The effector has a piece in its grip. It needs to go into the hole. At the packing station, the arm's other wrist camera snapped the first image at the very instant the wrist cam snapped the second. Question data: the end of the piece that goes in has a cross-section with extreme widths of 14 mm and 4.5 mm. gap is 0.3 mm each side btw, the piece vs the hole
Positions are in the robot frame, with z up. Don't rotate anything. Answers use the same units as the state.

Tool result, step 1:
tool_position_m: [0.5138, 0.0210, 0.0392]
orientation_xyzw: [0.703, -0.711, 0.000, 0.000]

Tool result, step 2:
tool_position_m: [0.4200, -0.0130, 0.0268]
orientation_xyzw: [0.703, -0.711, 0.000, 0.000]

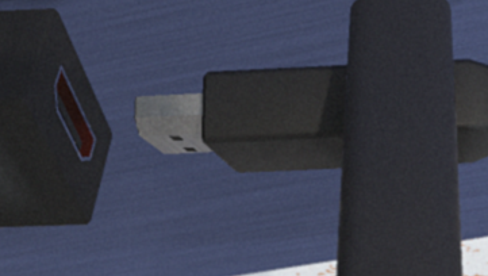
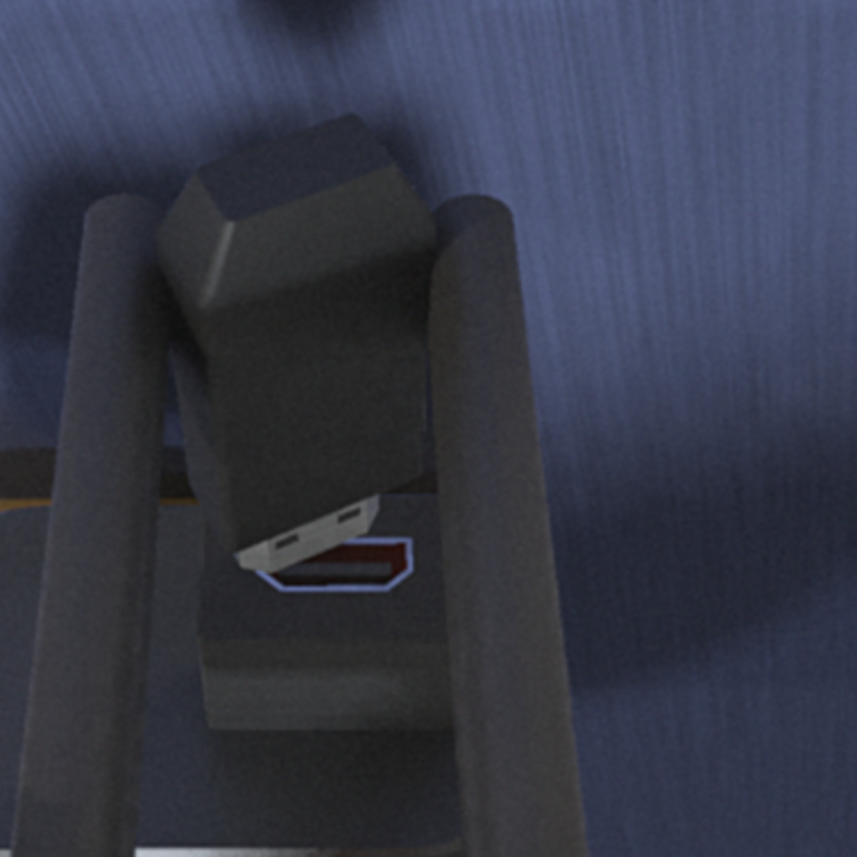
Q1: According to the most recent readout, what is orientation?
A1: [0.703, -0.711, 0.000, 0.000]

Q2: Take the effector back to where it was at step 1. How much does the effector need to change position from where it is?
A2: [0.0938, 0.0340, 0.0124]
